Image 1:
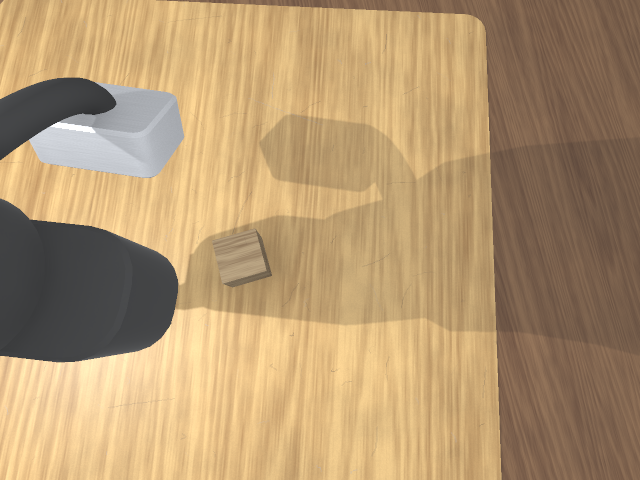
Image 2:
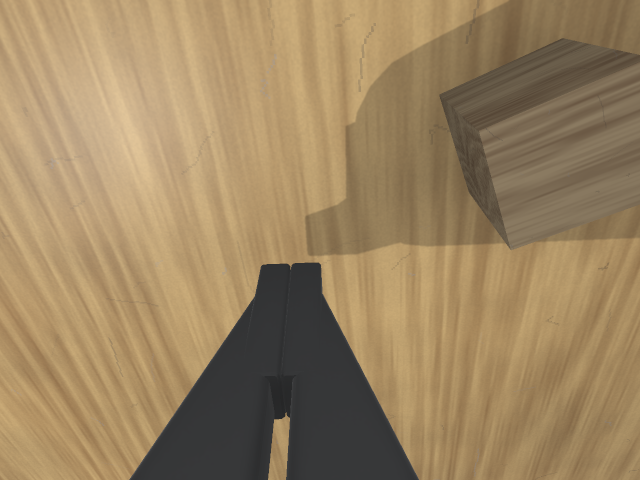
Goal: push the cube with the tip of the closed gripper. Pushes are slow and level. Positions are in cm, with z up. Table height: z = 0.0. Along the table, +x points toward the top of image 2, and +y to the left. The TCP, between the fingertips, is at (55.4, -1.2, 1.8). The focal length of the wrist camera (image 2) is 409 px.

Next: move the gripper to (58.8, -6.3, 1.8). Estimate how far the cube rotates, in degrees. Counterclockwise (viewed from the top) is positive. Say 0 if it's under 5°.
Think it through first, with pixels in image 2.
The push goes from (292, 283) to (510, 164).
In image 2, it goes mostly right.
The center of mass is at (537, 141). Projected to the push's height, it's at (544, 146).
The push's line passes through the center of mass.
Pushing right, through the center of mass, slides it with almost no turn.
Answer: 0

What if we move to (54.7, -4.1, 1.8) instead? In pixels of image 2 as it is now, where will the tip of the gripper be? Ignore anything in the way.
(396, 303)

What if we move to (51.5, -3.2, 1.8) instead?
(357, 381)

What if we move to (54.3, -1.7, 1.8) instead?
(309, 316)
